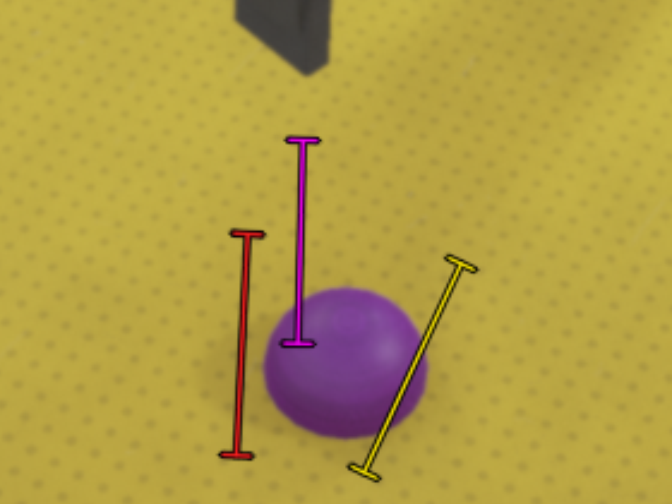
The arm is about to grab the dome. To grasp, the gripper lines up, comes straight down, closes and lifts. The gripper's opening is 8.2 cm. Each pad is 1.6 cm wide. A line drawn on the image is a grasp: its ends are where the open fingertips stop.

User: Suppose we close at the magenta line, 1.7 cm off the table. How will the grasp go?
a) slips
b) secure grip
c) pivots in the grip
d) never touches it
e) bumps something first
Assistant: e
